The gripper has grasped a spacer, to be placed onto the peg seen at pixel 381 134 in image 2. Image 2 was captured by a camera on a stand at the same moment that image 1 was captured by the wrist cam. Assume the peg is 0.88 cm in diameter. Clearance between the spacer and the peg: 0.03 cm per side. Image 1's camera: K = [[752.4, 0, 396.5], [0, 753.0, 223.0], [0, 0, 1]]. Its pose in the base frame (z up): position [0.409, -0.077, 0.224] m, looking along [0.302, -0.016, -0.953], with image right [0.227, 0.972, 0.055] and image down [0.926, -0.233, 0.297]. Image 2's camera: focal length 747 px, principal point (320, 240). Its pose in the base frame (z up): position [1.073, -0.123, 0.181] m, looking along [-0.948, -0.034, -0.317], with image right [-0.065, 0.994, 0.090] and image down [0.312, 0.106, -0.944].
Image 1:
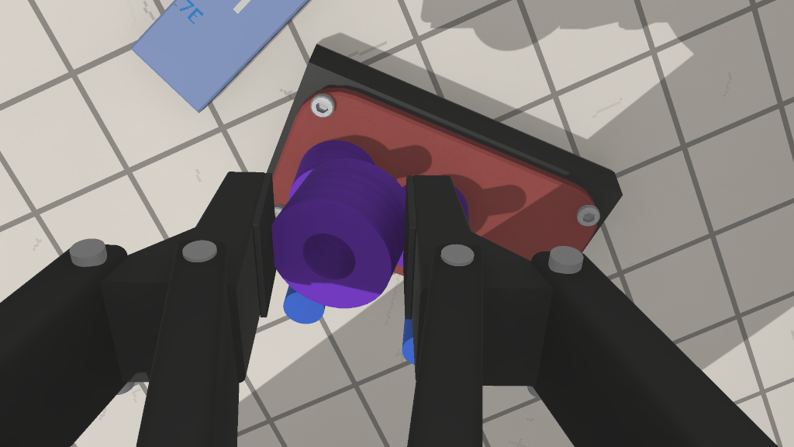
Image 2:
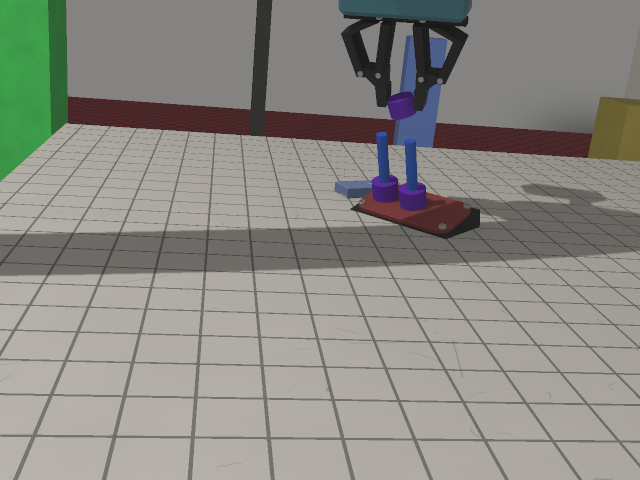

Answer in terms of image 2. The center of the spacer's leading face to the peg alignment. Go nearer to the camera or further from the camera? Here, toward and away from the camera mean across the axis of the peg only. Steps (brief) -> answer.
Image 2: leading end at (403, 114), peg at (381, 134)
Image 1: leading end at (356, 210), peg at (303, 308)
Let g be the gap along the axis, d the offset away from image 2's camera, and s the offset to the right in image 2
s ≈ 19.1 mm
In image 2 it looks 15.0 mm out along the axis: 0.91 g + 0.41 d - 0.01 s = 15.0
In image 1 it looks -19.8 mm out along the axis: 0.66 g - 0.66 d - 0.36 s = -19.8
Solving: g = 5.4 mm, d = 25.0 mm
=> Nearer
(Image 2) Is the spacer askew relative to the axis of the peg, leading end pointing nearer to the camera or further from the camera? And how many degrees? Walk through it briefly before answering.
If it were straight, the spacer would be seen about 67° from end-on
It's seen about 70° from end-on
Its tail end leans 70 - 67 = 3° further from the camera, so its leading end points nearer to the camera
=> Nearer, 3°
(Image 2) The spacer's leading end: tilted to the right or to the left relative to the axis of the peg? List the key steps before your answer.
Leading end at (403, 114)
10 mm back along its center line: (400, 103)
If it were straight, that would be at (403, 102)
The difference has a component of 2.4 px to the left
At about 1.22 px/mm, that's 2.4 / 1.22 = 2.0 mm
Its tail end leans asin(2.0 / 10) = 12° that way, so its leading end points to the right
=> Right
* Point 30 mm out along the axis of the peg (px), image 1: (275, 414)
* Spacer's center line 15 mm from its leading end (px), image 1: (329, 256)
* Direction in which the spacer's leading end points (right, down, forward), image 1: [0.27, -0.53, 0.80]
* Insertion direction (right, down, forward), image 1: [0.06, -0.55, 0.84]
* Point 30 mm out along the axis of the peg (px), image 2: (379, 99)
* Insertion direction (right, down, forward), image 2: [0.10, 0.85, 0.52]
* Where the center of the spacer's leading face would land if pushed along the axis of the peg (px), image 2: (404, 120)
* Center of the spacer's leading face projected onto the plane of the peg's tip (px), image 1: (359, 195)
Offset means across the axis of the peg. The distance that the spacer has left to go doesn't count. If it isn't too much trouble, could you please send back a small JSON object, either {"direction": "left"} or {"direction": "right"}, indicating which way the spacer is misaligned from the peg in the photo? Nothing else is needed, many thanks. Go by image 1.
{"direction": "right"}
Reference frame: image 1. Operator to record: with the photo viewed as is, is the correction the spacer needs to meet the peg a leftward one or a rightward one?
Leftward
